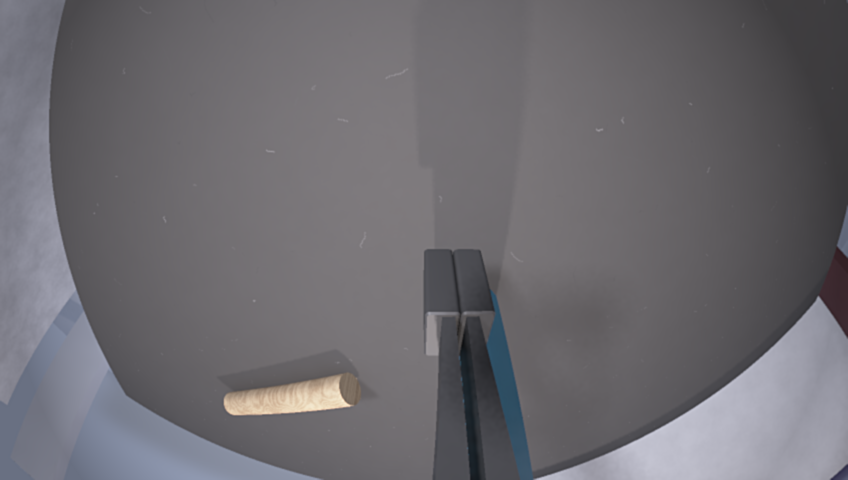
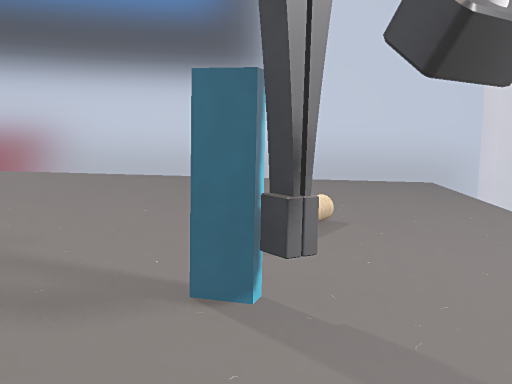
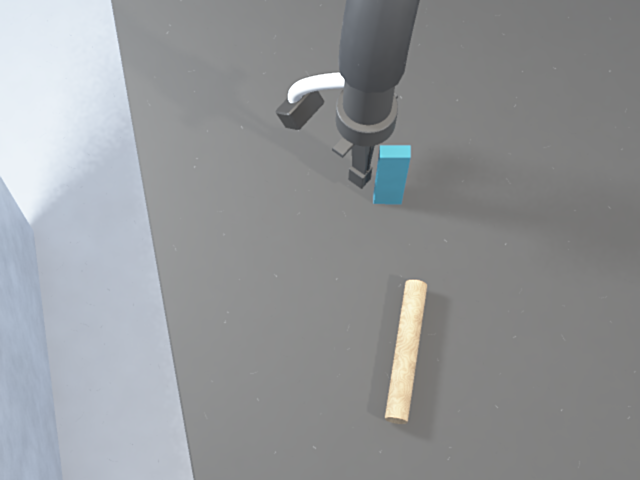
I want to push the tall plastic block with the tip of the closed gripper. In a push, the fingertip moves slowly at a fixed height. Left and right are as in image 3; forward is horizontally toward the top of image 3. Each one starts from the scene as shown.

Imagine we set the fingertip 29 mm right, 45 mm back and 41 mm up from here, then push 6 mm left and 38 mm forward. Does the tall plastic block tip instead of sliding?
Yes

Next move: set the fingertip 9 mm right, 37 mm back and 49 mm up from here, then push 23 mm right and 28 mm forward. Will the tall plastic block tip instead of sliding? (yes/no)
yes

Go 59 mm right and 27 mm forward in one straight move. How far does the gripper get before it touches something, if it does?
About 13 mm

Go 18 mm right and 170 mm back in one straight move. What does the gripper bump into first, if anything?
Nothing

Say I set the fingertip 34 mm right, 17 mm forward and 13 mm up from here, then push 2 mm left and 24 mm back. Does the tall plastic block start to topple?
Yes

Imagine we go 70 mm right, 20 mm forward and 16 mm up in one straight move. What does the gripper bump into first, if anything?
The tall plastic block

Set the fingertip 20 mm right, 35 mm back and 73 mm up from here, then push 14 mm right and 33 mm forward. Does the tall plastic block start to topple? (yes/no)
yes

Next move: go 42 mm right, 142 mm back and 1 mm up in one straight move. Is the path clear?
No.
